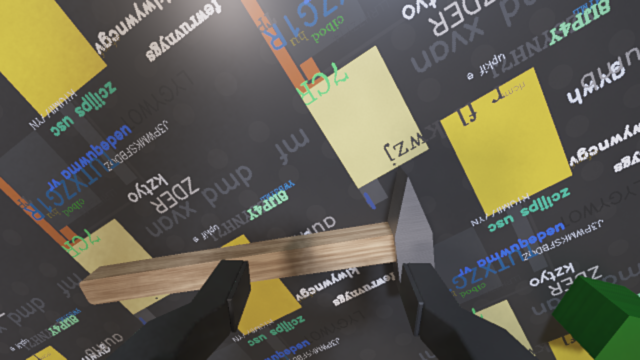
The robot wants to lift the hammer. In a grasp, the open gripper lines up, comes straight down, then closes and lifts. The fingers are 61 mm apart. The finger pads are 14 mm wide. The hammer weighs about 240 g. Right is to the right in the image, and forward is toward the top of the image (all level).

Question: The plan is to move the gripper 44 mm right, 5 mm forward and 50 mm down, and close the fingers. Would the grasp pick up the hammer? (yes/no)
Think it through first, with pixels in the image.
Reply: Open fingertips: (350, 210) and (459, 211)
Their height above the table: 13 mm
Way in: clear.
The fingers overlap it by 7 mm from their tips.
Width at the pads: 17 mm
Once gripped, the pads press on it about 15° from head-on.
Weight: about 240 g
Center of mass: (384, 247), 29 mm horizontally from the middle of where it's gripped
The pads can hold that.
Answer: yes

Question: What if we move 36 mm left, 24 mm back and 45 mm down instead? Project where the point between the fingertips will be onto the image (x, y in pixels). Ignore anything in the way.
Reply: (263, 260)

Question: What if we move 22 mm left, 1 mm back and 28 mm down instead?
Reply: (280, 240)

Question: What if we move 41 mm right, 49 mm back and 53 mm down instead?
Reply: (389, 286)

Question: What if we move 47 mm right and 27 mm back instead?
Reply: (432, 330)

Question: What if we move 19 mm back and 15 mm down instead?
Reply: (324, 288)

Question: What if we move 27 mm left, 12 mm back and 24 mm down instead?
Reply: (270, 264)

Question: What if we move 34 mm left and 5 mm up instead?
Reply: (237, 282)
